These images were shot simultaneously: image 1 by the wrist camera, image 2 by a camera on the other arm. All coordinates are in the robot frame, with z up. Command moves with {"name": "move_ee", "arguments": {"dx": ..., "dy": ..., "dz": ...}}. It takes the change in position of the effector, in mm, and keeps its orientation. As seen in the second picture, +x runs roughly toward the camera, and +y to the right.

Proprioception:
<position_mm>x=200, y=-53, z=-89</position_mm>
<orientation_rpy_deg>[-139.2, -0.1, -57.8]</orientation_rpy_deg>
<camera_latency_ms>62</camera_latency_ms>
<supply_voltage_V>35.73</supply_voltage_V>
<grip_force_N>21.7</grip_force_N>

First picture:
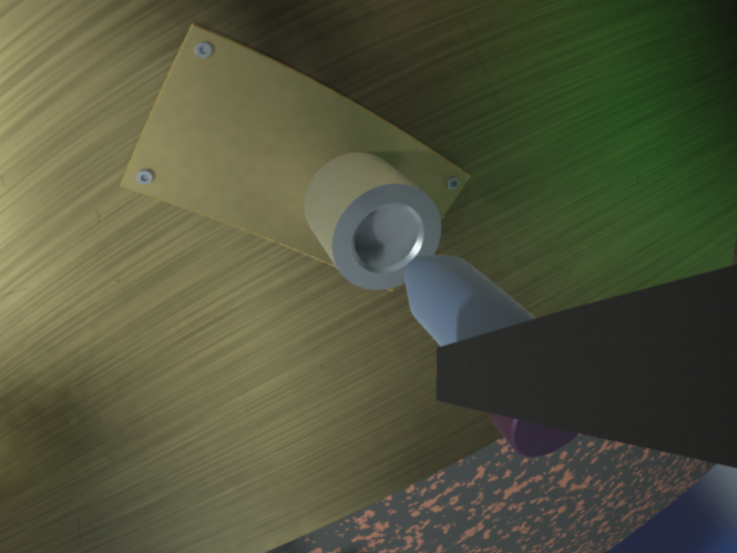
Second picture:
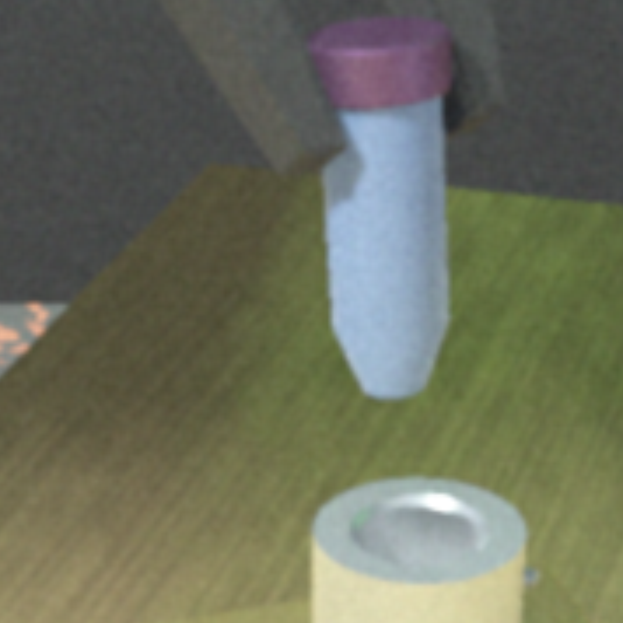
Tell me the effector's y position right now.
-53

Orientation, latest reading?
[-139.2, -0.1, -57.8]

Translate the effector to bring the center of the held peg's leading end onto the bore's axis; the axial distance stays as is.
{"name": "move_ee", "arguments": {"dx": 1, "dy": 4, "dz": 0}}
